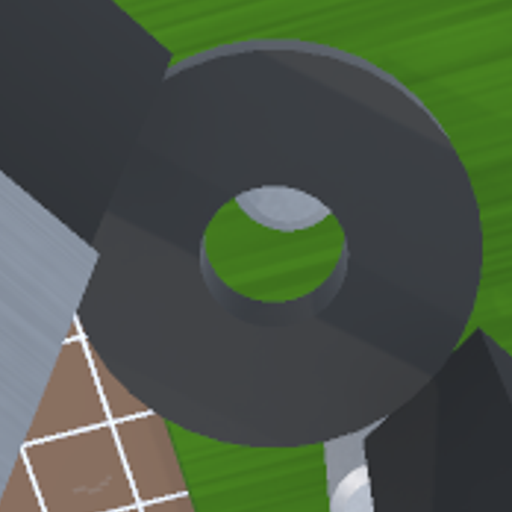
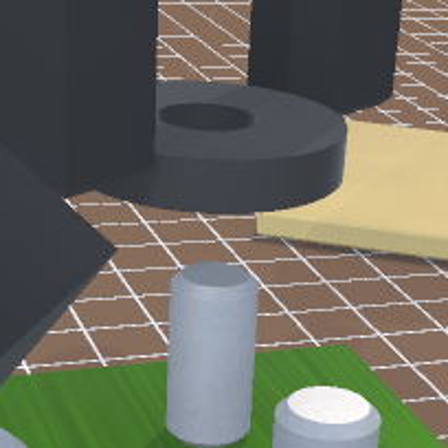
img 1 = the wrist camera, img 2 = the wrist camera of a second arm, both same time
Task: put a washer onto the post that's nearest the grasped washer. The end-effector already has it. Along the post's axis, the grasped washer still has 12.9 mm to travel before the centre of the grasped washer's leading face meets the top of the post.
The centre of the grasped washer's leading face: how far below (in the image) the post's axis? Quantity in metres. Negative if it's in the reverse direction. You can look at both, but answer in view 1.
0.0018
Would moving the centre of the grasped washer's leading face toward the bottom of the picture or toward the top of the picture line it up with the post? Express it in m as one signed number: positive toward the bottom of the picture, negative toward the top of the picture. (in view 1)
-0.0018
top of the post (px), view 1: (288, 177)
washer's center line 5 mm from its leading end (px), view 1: (274, 253)
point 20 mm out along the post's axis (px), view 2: (222, 112)
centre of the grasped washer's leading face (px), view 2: (204, 168)
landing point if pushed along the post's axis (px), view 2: (200, 269)
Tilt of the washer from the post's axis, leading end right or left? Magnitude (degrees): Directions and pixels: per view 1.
0 degrees
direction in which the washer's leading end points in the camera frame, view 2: [-0.07, 0.86, 0.51]
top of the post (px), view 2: (215, 274)
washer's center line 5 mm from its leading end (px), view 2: (206, 126)
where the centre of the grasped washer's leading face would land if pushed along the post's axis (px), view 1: (273, 196)
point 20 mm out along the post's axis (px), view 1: (291, 240)
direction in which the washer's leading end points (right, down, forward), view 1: [0.00, -0.29, 0.96]
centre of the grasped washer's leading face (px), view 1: (273, 235)
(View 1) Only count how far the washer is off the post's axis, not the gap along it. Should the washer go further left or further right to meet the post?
right
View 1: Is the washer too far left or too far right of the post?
left
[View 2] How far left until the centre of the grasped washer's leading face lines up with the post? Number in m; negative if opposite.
-0.0019
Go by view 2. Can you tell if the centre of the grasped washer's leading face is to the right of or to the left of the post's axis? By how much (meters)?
left, 0.0019 m
